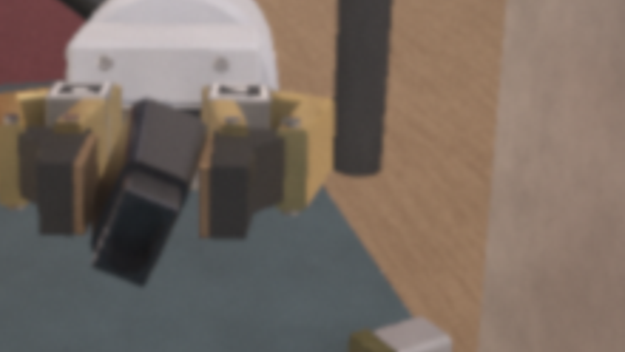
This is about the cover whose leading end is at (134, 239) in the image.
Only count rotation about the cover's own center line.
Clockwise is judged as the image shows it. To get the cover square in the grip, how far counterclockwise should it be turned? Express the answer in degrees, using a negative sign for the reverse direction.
+23
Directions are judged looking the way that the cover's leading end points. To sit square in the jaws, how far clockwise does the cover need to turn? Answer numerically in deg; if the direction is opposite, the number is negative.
+23
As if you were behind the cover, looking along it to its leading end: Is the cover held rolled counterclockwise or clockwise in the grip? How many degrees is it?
Counterclockwise, 23°
